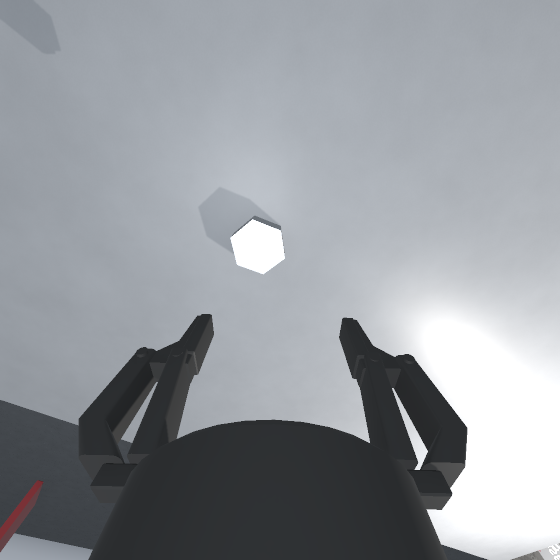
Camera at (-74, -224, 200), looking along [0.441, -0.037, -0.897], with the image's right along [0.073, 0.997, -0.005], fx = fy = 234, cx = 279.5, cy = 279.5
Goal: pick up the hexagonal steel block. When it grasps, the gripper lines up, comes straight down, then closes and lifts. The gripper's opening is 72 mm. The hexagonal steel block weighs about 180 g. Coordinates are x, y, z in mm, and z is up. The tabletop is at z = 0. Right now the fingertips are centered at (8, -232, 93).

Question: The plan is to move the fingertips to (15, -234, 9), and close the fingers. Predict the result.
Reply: A finger catches its edge, and pushes it aside.

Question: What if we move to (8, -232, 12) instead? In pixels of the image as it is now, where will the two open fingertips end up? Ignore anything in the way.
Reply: (237, 268) and (319, 270)

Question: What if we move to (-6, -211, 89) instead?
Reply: (248, 297) and (379, 301)

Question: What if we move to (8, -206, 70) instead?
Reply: (262, 300) and (373, 303)

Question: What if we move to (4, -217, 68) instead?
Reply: (245, 295) and (355, 298)

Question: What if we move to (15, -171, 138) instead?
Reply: (338, 400) and (518, 404)

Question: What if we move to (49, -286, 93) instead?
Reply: (144, 380) and (255, 383)

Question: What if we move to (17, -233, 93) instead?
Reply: (215, 337) and (338, 340)
